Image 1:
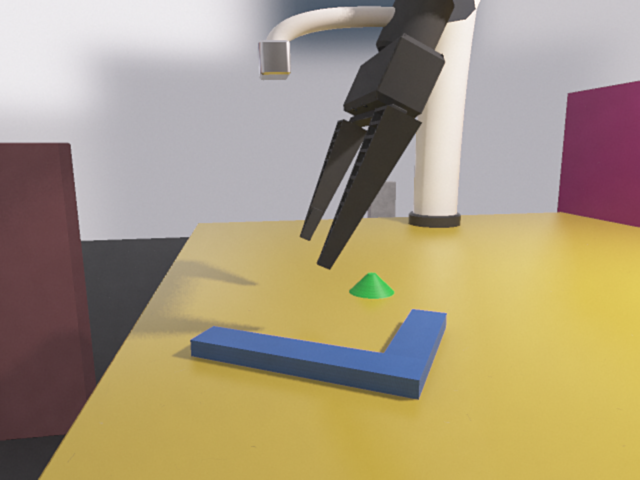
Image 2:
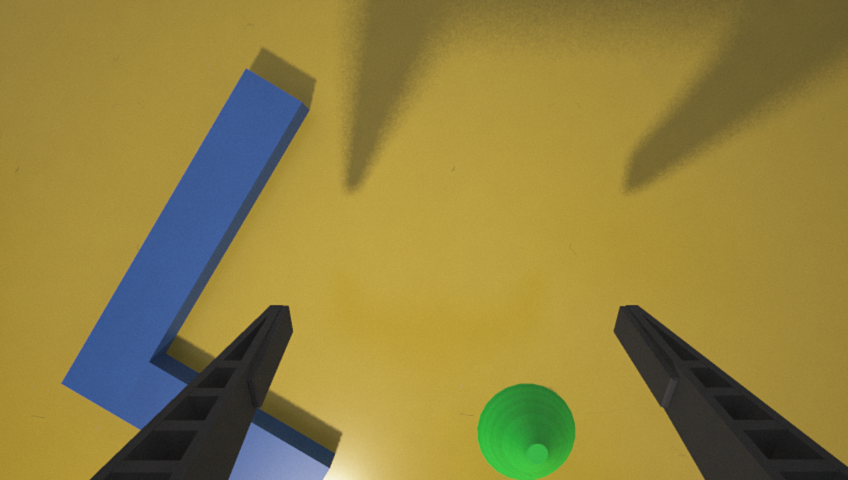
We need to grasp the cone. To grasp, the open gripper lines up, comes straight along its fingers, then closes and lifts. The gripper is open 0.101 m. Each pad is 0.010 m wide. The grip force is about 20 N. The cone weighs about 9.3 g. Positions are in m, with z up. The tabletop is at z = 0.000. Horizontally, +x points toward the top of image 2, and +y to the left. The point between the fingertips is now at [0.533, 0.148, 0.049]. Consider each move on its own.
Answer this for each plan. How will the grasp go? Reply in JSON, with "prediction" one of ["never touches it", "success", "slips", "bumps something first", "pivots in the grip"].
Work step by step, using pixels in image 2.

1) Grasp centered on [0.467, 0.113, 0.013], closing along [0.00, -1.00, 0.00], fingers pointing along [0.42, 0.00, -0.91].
Open fingertips: [407, 464] and [658, 464]
Their height above the table: 0.013 m
Way in: clear.
The fingers overlap it by 0.003 m from their tips.
They meet a corner or a slope.
That's too steep for friction to hold.
Answer: {"prediction": "slips"}

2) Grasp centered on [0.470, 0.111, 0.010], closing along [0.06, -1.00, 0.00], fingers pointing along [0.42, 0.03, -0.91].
Open fingertips: [411, 458] and [657, 442]
Their height above the table: 0.010 m
Way in: clear.
The fingers overlap it by 0.008 m from their tips.
They meet a corner or a slope.
That's too steep for friction to hold.
Answer: {"prediction": "slips"}
